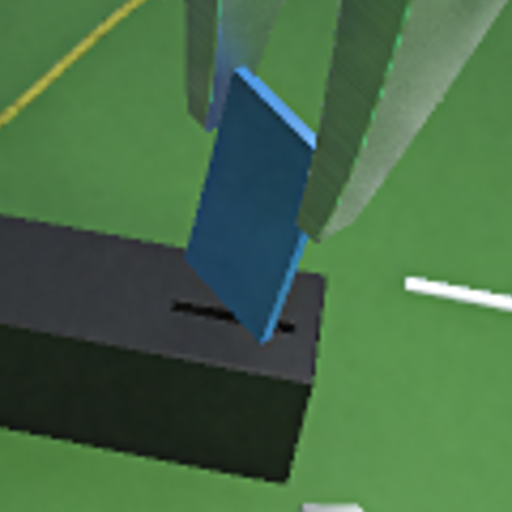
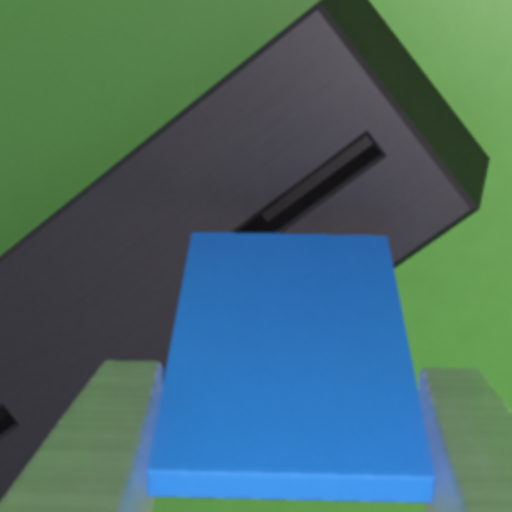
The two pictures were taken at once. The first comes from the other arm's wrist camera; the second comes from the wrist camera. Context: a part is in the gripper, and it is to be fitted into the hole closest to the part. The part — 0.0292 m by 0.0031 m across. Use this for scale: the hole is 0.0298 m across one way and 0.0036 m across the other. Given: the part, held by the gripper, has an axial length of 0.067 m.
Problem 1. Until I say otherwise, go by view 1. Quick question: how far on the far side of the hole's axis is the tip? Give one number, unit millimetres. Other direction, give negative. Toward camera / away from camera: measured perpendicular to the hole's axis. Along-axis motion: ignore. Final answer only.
-4

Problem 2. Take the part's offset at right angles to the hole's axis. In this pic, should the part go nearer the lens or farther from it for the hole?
Farther

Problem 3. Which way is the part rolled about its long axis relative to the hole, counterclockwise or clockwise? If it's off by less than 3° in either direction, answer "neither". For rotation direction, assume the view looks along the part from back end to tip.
clockwise

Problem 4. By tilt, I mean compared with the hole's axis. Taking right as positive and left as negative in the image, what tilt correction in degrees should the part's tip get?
5°

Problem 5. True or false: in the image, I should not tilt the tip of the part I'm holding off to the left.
True

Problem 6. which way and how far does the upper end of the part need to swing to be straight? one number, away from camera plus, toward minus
+12°

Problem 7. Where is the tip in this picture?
x=226, y=298

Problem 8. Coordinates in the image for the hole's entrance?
x=234, y=315

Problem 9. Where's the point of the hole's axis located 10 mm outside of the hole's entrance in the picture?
x=240, y=285

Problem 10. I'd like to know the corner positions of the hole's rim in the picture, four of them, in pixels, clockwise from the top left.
x=176, y=299, x=294, y=322, x=292, y=331, x=174, y=308

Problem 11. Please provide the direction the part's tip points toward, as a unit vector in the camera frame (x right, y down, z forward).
[-0.09, 0.53, 0.84]

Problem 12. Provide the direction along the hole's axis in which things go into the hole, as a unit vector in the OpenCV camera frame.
[-0.06, 0.70, 0.71]

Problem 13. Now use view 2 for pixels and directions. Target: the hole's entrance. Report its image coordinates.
x=298, y=201

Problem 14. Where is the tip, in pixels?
x=289, y=242

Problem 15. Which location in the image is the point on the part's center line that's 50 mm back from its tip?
x=290, y=404

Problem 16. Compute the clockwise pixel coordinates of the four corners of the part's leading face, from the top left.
x=192, y=231, x=387, y=235, x=386, y=254, x=192, y=250

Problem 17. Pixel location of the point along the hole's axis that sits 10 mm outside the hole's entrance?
x=285, y=217

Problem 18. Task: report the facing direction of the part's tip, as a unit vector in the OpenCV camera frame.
[0.03, -0.35, 0.94]

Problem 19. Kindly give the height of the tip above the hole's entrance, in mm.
8 mm

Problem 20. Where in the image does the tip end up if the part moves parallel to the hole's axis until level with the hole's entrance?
x=298, y=229

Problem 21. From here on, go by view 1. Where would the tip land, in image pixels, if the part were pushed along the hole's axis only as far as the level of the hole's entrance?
x=222, y=323

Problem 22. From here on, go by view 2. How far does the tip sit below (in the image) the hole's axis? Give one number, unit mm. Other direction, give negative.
+4

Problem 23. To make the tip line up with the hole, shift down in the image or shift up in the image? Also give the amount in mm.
up, 4 mm
